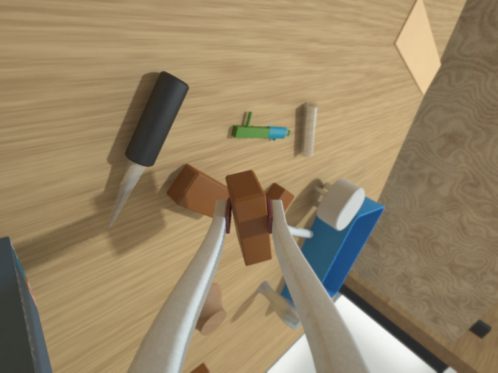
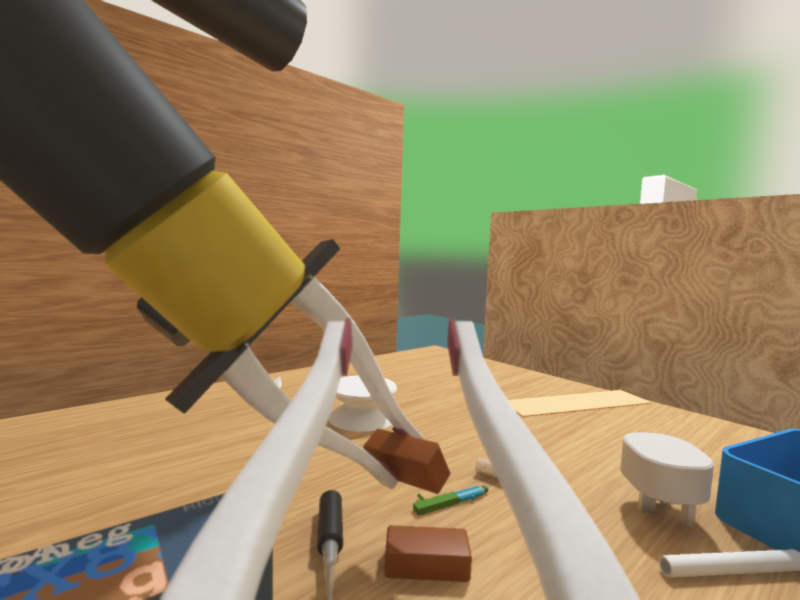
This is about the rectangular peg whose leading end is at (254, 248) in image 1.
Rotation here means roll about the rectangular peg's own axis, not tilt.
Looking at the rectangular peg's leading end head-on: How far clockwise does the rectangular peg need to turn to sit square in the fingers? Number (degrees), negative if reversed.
-14
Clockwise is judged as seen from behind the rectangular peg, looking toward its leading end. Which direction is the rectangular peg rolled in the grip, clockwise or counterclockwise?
Counterclockwise
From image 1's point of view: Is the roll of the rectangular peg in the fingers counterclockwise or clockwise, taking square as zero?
Counterclockwise
